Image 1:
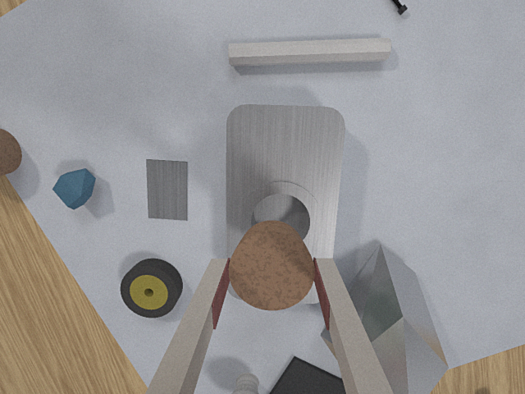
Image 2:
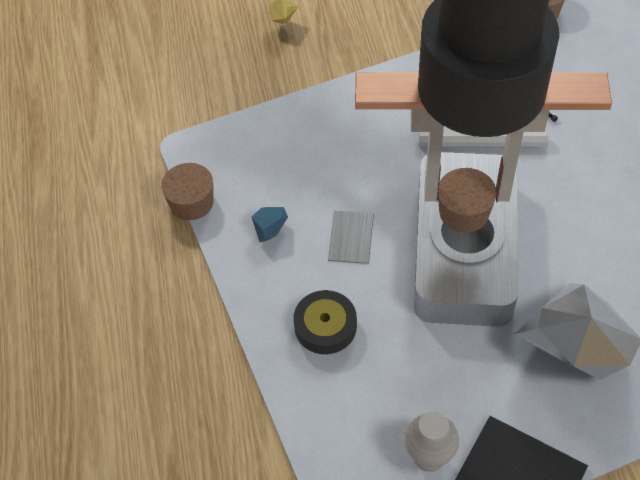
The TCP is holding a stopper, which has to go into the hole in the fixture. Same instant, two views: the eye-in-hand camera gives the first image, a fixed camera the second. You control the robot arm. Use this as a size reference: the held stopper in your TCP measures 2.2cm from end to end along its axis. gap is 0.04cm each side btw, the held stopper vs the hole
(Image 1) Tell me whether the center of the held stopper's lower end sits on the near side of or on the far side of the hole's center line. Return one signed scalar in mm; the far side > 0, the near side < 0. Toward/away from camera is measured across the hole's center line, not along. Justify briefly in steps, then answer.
Image 1: leading end at (271, 250), hole at (280, 222)
Image 2: leading end at (464, 211), hole at (467, 231)
Let g be the gap along the axis, d the offset away from image 1's camera, and s the offset to the right in image 1
s ≈ -4.8 mm
In image 1 it looks 13.3 mm out along the axis: 0.32 g + 0.95 d + 0.04 s = 13.3
In image 2 it looks 11.6 mm out along the axis: 0.56 g - 0.82 d + 0.14 s = 11.6
Solving: g = 28.6 mm, d = 4.6 mm
Final answer: +4.6
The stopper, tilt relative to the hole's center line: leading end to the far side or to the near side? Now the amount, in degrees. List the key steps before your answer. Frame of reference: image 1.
Leading end at (271, 250)
20 mm back along its center line: (271, 270)
If it were straight, that would be at (271, 270)
The difference has a component of 0.0 px to the far side
At about 2.18 px/mm, that's 0.0 / 2.18 = 0.0 mm
Its rear end leans asin(0.0 / 20) = 0° that way
Final answer: 0°
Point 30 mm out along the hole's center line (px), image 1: (281, 242)
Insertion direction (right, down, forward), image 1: [0.04, -0.23, 0.97]
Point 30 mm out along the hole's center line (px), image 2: (471, 204)
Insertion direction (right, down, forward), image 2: [0.04, 0.55, 0.84]
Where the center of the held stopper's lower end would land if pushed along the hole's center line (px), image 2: (460, 237)
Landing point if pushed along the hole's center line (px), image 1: (272, 230)
